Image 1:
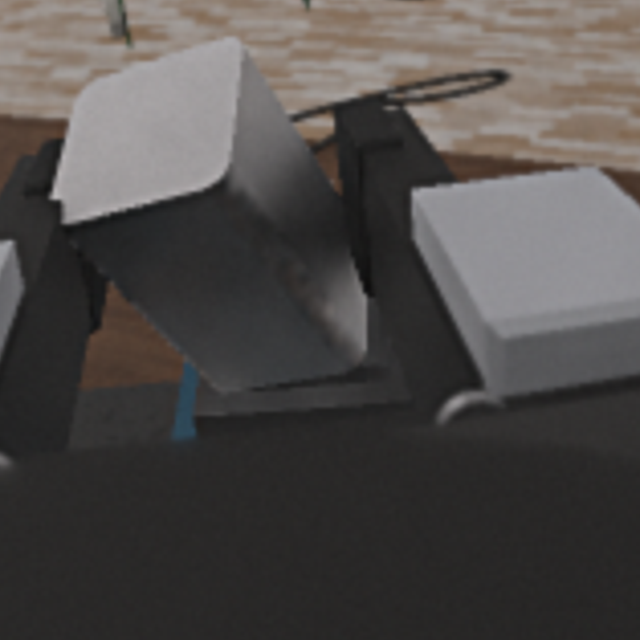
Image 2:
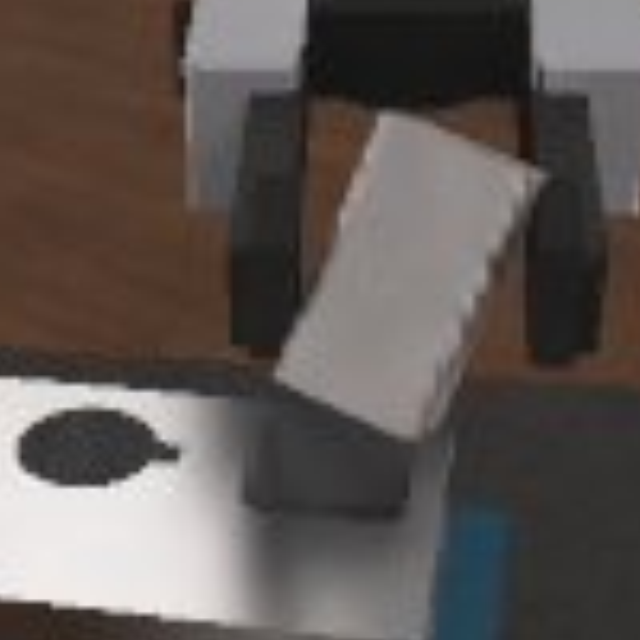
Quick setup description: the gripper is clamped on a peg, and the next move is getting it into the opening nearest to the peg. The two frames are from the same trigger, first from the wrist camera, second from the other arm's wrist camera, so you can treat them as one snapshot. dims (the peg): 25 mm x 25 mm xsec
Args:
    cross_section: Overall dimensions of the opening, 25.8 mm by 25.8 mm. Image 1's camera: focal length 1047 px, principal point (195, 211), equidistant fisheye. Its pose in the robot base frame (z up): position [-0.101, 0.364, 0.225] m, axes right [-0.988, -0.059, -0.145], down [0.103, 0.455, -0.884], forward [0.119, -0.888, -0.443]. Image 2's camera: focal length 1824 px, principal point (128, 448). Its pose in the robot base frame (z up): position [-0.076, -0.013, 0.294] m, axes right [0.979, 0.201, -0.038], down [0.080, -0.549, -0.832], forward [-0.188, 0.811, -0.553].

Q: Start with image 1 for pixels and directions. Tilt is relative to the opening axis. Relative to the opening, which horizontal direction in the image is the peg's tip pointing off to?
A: Right
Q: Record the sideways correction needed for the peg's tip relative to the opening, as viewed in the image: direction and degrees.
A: Left, 20°
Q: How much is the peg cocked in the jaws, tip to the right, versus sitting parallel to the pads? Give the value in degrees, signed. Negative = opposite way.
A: 21
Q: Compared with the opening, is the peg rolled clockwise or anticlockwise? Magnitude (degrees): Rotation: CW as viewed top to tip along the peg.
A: Clockwise, 9 degrees
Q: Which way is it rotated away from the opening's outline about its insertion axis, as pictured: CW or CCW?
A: CW
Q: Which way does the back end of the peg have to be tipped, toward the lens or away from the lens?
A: Away from the lens
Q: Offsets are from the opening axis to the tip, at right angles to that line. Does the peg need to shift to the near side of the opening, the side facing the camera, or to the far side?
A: far
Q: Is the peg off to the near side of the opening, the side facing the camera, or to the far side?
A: near
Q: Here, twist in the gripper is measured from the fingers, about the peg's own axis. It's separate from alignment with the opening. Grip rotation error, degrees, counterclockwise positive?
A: -11°
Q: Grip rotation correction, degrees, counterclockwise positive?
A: +11°
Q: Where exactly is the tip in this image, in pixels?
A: (288, 310)
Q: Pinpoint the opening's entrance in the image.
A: (315, 337)
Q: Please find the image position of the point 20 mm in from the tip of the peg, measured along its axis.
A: (229, 234)
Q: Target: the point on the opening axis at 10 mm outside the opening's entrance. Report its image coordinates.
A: (310, 284)
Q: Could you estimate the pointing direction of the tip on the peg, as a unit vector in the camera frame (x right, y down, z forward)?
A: [0.47, 0.59, 0.66]
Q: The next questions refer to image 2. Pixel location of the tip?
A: (357, 399)
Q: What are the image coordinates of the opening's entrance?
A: (329, 469)
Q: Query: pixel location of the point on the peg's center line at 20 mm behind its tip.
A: (407, 282)
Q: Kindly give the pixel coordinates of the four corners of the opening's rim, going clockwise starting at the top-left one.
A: (262, 418), (419, 433), (403, 525), (234, 508)
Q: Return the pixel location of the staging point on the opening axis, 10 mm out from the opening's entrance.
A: (331, 416)
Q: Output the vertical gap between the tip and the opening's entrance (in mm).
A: 10 mm
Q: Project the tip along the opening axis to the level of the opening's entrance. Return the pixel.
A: (355, 450)
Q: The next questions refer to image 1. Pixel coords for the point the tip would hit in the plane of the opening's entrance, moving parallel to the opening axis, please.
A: (295, 362)
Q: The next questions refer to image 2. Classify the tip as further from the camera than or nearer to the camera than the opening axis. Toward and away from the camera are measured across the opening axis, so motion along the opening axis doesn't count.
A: Further
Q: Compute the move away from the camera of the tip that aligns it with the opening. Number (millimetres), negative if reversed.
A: -6
